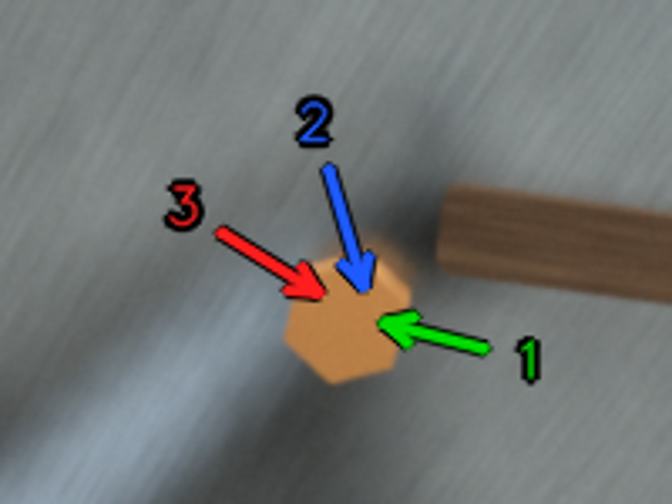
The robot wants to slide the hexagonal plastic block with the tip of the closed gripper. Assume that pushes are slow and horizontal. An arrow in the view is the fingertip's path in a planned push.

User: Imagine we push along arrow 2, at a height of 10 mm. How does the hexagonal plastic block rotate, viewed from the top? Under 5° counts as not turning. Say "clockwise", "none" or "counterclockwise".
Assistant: clockwise
